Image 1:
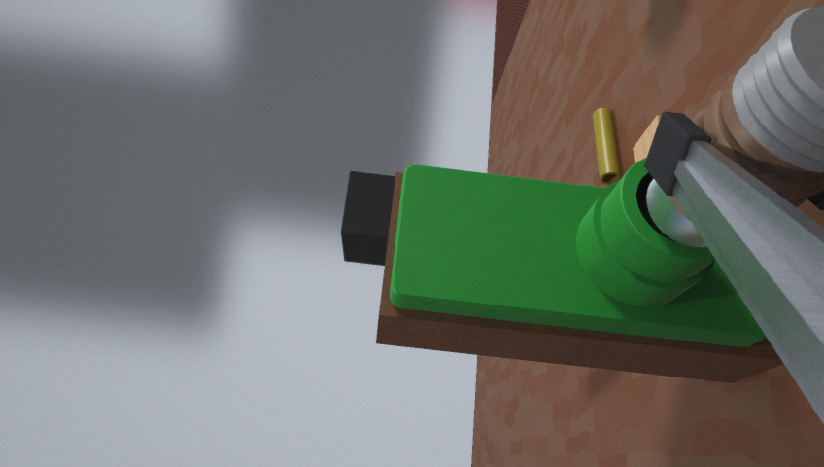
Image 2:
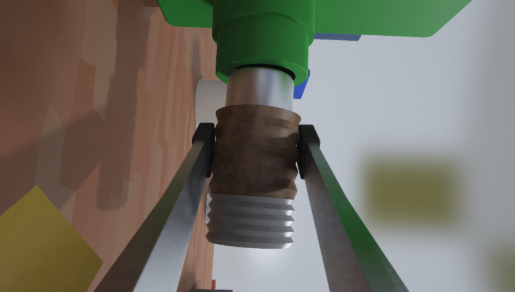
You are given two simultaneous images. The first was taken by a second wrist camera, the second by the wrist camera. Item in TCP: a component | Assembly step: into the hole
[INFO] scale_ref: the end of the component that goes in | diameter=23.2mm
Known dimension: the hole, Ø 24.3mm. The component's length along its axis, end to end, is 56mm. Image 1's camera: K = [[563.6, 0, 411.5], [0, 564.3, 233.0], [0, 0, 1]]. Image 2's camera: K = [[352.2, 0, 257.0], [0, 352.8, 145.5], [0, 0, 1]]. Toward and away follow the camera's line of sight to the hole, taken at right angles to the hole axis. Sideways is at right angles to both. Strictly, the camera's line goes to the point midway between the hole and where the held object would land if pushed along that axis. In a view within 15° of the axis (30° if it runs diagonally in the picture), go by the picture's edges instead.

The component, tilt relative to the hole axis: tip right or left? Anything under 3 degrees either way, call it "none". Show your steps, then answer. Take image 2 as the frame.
Tip at (261, 79)
50 mm back along its center line: (250, 225)
If it were straight, that would be at (256, 225)
The difference has a component of 5.7 px left
At about 3.06 px/mm, that's 5.7 / 3.06 = 1.9 mm
Its back end leans asin(1.9 / 50) = 2° that way, so its tip points right
=> none
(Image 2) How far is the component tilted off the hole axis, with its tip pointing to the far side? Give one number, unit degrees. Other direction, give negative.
1
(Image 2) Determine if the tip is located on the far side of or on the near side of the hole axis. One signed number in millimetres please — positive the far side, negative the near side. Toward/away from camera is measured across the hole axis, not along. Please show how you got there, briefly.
Image 2: tip at (261, 79), hole at (261, 76)
Image 1: tip at (686, 209), hole at (680, 204)
Let g be the gap along the axis, d the offset away from image 2's camera, and s the offset to the right in image 2
s ≈ -0.2 mm
In image 2 it looks 1.0 mm out along the axis: 0.94 g + 0.34 d = 1.0
In image 1 it looks 1.9 mm across the axis (down is positive): -0.69 d - 0.72 s = 1.9
Solving: g = 2.0 mm, d = -2.5 mm
=> -2.5
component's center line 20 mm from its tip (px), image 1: (734, 168)
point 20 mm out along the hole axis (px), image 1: (723, 162)
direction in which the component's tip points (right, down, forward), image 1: [-0.12, 0.44, 0.89]
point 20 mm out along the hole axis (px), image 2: (259, 131)
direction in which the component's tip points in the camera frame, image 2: [0.07, -0.98, 0.18]
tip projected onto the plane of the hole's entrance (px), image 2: (261, 74)
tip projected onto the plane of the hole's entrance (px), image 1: (683, 212)
